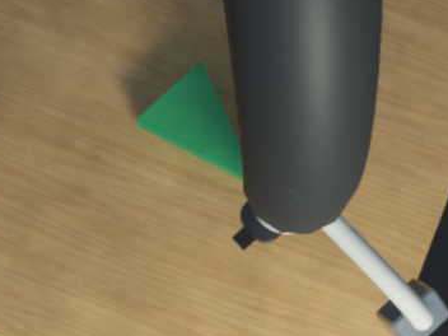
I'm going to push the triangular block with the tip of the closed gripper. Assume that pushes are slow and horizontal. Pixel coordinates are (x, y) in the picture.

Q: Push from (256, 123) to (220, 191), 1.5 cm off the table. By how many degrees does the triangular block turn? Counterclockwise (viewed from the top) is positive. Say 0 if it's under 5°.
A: -35
